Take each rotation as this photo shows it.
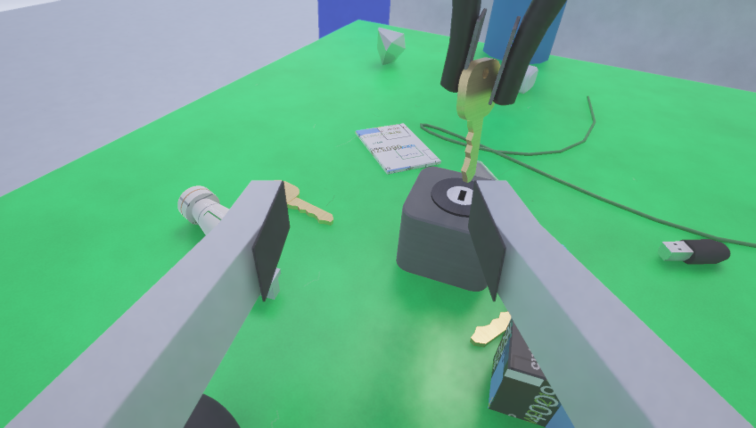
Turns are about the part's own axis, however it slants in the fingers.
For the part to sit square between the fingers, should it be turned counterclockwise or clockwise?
Counterclockwise
